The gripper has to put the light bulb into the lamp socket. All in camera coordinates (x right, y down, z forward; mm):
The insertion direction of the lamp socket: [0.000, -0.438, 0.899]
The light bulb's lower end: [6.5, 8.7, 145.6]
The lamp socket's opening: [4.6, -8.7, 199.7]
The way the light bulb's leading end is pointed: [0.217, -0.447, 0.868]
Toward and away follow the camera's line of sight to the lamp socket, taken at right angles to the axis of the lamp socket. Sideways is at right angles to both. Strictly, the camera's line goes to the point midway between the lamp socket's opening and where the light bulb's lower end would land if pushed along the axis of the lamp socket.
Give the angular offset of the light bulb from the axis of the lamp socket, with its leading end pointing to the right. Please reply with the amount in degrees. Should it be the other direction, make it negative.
13
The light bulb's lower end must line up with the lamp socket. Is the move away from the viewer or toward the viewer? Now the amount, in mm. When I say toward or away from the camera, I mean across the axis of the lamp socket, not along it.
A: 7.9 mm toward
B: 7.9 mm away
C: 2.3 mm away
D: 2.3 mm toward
B
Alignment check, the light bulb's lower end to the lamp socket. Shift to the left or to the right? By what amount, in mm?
2.5 mm left
